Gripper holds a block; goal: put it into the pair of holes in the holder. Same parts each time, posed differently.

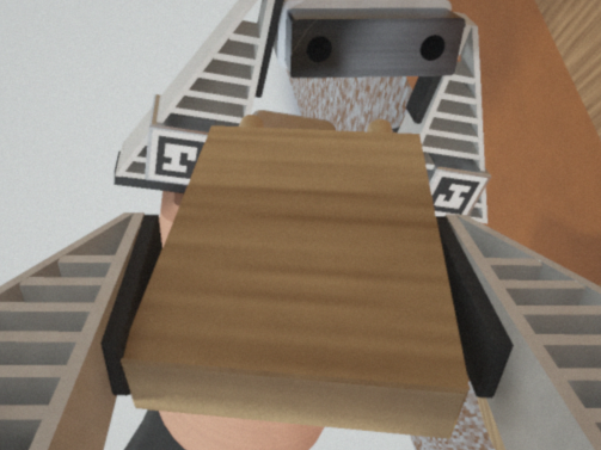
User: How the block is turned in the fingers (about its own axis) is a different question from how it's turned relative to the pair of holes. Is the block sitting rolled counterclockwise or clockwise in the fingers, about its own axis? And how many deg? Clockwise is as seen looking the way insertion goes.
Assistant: 2° counterclockwise

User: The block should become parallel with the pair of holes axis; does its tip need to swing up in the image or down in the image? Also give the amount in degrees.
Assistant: 6° down

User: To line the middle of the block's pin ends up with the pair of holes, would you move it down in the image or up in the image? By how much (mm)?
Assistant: 10 mm up

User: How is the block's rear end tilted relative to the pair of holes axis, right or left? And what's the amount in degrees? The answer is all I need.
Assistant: 11° left
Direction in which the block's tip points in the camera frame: [0.12, -0.65, 0.75]

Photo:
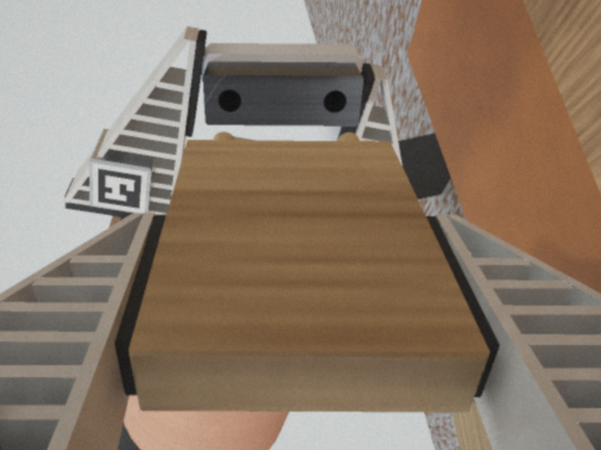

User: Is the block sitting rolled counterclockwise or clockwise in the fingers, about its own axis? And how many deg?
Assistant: 0°

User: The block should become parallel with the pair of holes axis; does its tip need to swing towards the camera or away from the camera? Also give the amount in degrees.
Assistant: 0°

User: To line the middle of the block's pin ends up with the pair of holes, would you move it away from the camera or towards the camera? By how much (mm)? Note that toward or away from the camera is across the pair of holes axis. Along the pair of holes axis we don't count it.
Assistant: 0 mm

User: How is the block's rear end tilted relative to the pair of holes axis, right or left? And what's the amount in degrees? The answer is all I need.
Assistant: 0°
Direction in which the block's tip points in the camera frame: [0.00, -0.57, 0.82]

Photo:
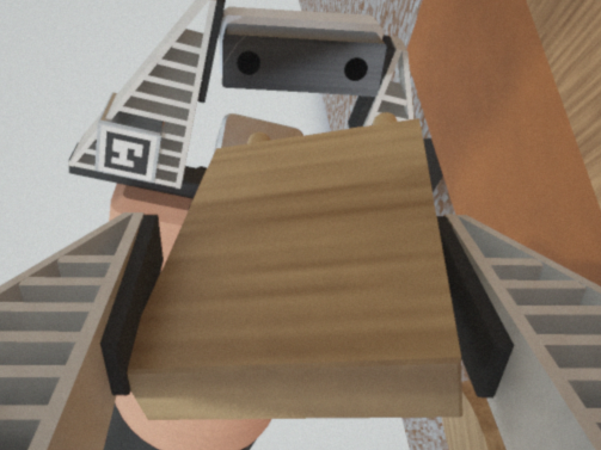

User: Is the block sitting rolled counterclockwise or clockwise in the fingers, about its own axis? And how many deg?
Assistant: 14° counterclockwise

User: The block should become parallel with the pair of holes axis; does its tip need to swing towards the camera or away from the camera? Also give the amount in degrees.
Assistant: 2° away

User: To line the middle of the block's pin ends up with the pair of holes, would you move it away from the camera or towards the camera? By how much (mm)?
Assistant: 6 mm towards

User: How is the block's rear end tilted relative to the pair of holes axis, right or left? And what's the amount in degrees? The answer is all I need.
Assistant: 9° left
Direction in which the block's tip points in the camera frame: [0.15, -0.62, 0.77]

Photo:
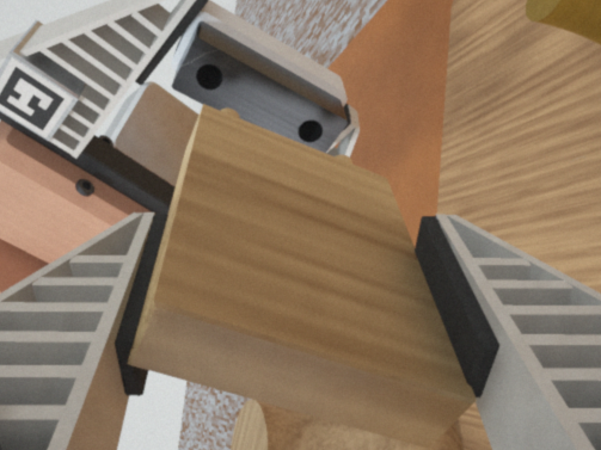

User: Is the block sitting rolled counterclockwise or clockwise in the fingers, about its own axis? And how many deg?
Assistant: 23° clockwise

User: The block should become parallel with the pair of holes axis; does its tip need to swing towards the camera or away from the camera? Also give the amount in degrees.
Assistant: 4° towards

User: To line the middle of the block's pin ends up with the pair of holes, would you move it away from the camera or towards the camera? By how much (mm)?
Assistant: 3 mm towards

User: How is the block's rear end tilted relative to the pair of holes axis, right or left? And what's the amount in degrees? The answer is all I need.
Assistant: 0°
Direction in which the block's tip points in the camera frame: [0.00, -0.57, 0.82]

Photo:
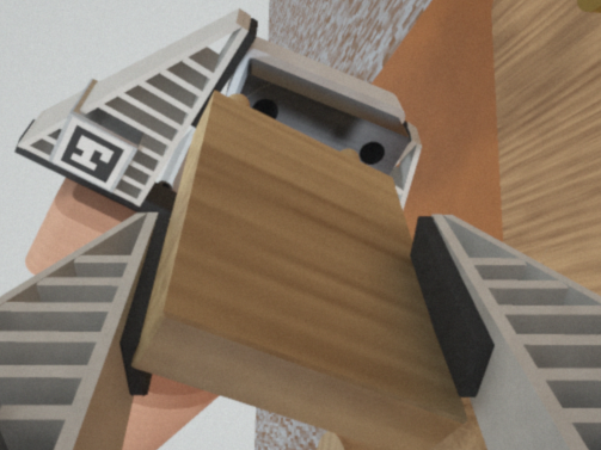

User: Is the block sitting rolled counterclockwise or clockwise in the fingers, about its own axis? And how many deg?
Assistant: 27° clockwise

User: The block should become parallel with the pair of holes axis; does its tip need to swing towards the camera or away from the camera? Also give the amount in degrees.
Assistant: 2° away

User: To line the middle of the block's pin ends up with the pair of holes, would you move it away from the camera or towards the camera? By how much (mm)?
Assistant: 4 mm away

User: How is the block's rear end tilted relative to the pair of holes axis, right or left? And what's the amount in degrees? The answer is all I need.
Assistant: 1° left
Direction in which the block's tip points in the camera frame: [0.03, -0.62, 0.78]

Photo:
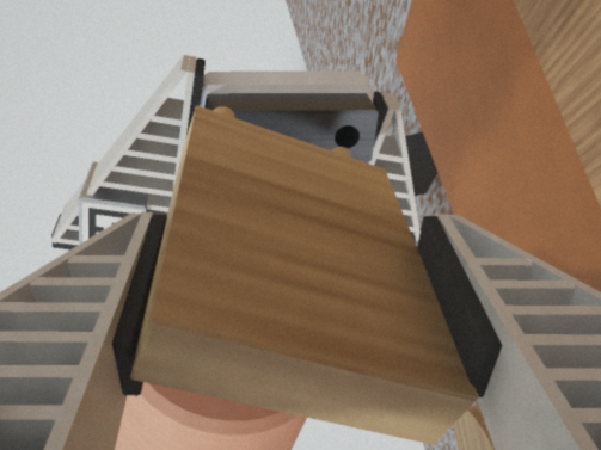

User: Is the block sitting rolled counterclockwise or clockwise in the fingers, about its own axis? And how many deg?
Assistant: 20° clockwise

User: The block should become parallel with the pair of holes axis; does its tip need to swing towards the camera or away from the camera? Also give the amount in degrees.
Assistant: 2° away

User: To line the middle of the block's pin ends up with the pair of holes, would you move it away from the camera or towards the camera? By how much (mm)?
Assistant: 4 mm away

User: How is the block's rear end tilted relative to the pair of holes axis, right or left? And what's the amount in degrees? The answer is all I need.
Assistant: 1° left
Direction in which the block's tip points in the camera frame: [-0.02, -0.60, 0.80]

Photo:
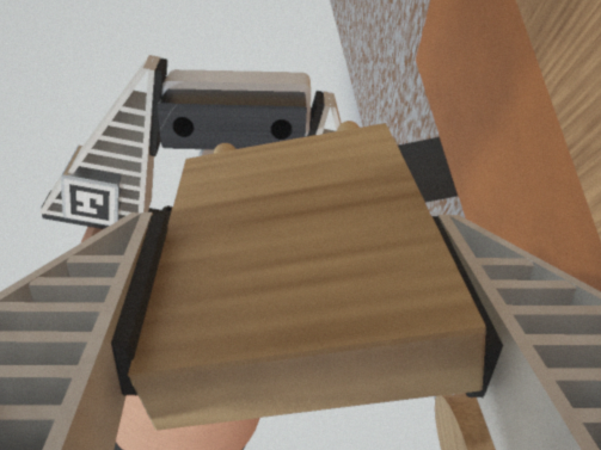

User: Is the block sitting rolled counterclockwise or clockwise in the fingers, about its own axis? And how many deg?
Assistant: 11° counterclockwise

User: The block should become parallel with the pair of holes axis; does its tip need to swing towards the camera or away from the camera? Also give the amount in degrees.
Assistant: 1° towards

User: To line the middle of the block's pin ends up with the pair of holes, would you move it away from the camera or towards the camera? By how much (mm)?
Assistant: 11 mm away

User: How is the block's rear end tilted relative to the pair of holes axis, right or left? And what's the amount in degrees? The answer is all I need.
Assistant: 2° right
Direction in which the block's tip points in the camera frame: [0.00, -0.57, 0.82]

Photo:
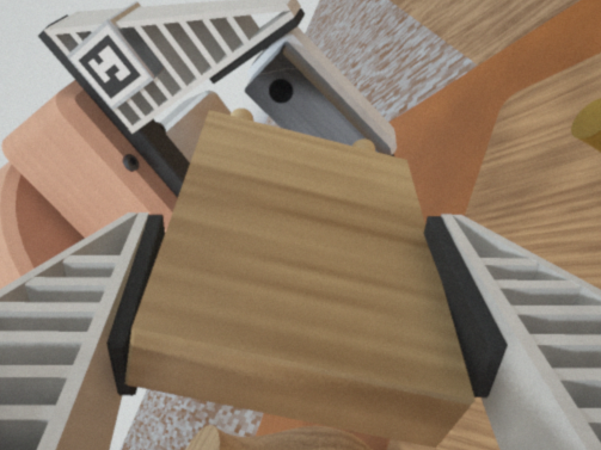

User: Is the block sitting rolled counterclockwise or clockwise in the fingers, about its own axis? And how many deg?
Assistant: 13° clockwise

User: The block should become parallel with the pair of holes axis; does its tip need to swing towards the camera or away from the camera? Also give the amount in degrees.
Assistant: 4° away

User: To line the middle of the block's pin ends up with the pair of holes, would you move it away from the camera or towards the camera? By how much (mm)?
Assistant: 5 mm away

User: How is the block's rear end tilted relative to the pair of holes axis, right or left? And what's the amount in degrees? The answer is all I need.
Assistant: 5° right
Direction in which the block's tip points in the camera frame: [0.07, -0.62, 0.79]
